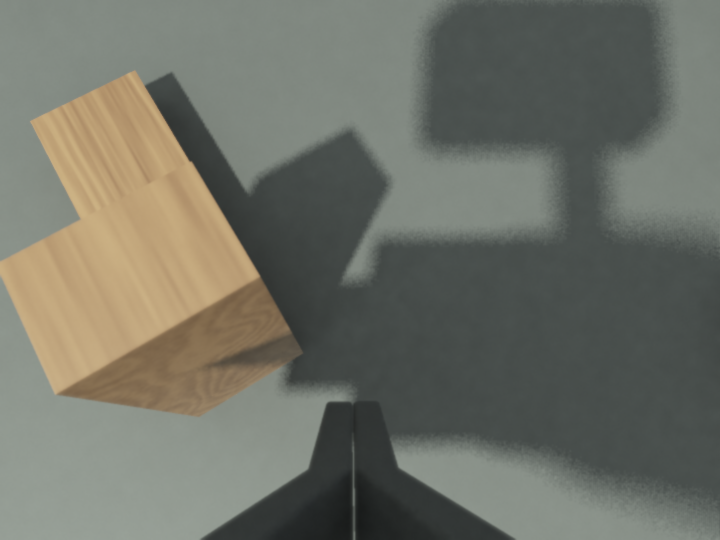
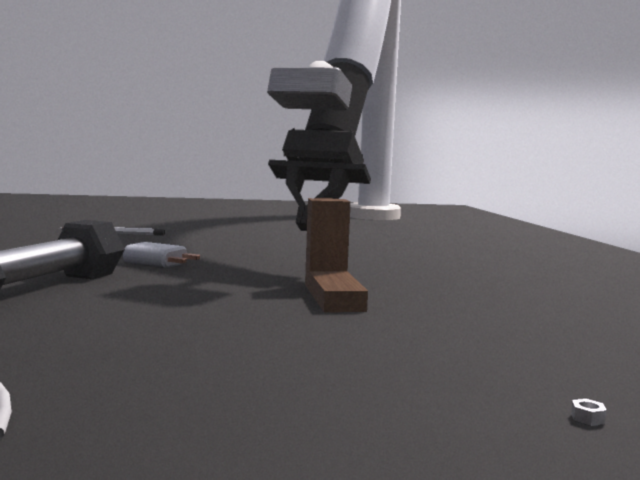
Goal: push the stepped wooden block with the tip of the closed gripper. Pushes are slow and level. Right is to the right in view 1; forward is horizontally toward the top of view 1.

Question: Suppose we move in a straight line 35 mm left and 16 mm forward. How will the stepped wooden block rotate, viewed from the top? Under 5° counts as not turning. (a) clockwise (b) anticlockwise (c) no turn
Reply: a

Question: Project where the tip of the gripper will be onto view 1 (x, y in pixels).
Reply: (166, 346)

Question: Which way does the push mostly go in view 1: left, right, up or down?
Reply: left

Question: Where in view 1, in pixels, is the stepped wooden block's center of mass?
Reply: (173, 266)

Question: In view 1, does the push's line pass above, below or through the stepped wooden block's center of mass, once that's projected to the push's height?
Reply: Below it

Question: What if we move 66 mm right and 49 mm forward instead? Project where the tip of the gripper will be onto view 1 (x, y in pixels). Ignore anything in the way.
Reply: (676, 191)

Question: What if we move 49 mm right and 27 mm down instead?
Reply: (567, 438)

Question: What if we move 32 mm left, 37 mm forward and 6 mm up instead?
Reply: (185, 234)

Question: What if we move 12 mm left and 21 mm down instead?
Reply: (297, 438)

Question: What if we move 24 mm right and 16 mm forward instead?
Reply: (481, 347)

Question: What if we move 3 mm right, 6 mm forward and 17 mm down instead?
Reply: (369, 406)
